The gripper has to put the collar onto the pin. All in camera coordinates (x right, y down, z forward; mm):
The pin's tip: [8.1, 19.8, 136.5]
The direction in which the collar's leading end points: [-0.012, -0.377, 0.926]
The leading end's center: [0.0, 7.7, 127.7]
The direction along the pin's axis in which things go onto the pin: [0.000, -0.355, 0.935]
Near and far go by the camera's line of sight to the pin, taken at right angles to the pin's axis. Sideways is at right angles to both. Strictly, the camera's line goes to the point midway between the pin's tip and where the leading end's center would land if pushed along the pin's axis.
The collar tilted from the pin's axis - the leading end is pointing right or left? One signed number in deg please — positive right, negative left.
-1
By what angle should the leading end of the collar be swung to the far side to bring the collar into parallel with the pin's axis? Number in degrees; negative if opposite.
1
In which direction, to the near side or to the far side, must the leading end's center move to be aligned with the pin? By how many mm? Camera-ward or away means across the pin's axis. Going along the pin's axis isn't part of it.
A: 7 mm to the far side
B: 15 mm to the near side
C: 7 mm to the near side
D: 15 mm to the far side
D
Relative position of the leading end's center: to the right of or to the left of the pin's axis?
Left
